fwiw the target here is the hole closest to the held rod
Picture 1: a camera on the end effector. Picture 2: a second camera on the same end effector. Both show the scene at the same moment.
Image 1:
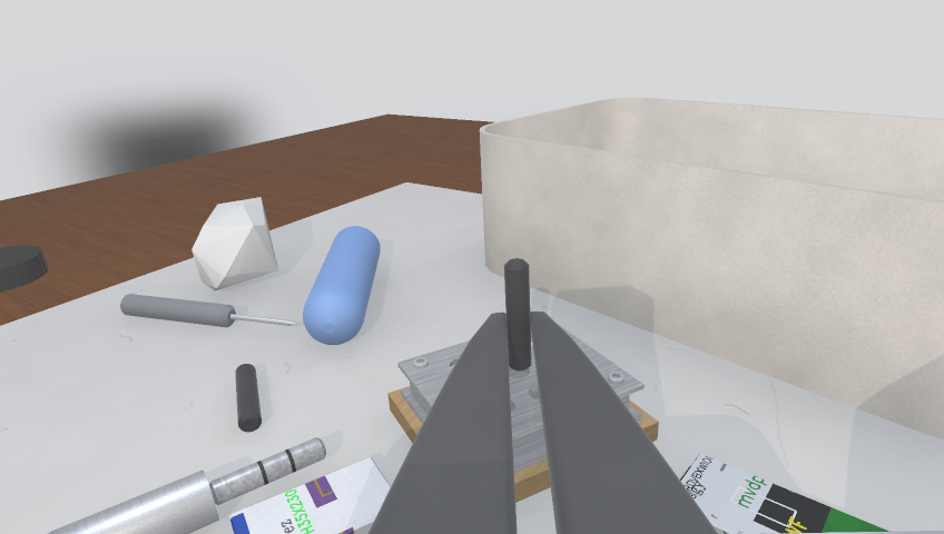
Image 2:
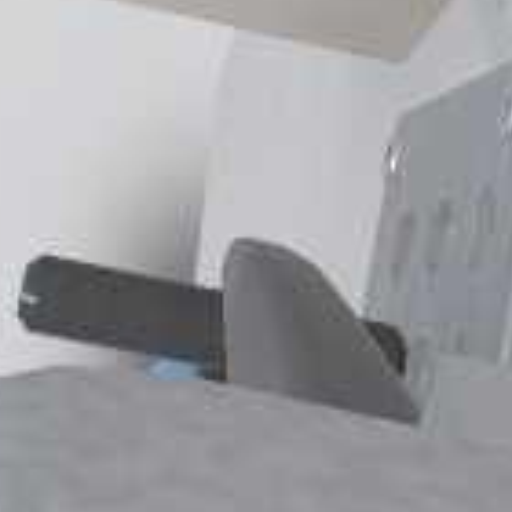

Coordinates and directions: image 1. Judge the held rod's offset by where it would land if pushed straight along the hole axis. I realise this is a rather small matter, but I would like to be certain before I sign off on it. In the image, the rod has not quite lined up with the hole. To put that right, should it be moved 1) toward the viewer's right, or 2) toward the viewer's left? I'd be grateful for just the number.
2
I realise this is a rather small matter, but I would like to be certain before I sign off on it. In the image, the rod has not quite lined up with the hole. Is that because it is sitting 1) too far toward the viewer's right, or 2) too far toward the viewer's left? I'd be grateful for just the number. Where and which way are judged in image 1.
1
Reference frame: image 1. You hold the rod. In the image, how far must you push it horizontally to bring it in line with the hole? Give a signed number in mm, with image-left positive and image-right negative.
+0.7 mm
